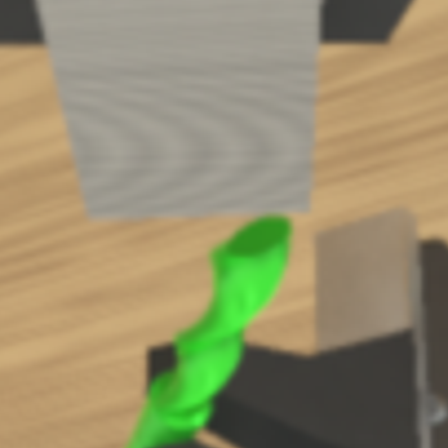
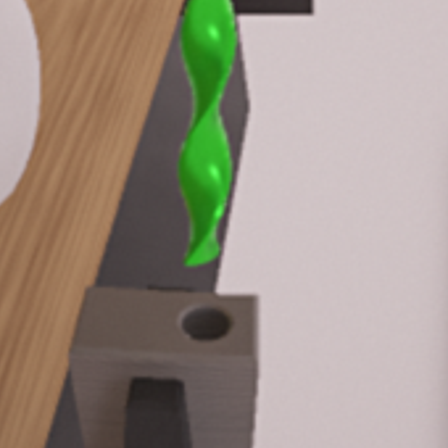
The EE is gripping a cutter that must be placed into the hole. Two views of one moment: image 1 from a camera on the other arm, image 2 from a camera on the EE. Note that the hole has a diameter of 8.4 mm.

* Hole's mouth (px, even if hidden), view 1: (196, 126)
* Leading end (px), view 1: (259, 236)
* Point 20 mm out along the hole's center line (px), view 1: (206, 245)
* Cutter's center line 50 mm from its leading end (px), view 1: (166, 428)
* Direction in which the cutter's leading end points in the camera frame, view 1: [0.22, -0.56, -0.80]
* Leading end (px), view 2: (201, 256)
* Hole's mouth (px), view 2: (205, 321)
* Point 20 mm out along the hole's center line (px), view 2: (206, 231)
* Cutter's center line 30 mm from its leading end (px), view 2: (207, 60)
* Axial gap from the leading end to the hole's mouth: 19.3 mm
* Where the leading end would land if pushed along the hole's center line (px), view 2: (201, 342)
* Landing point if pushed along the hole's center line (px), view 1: (257, 119)

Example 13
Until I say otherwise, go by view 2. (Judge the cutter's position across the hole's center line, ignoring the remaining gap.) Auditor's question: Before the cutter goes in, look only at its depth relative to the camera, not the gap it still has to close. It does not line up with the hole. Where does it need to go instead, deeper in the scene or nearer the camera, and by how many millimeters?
Deeper in the scene, 5.0 mm

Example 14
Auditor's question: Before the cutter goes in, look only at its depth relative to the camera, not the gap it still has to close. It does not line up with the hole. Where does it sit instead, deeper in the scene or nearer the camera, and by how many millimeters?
Nearer the camera, 5.0 mm

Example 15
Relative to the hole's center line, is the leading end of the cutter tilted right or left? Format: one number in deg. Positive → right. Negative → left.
-1

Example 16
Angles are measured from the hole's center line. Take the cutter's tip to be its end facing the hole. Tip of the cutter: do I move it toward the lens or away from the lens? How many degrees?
Away from the lens, 14°

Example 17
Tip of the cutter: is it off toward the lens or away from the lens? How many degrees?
Toward the lens, 14°
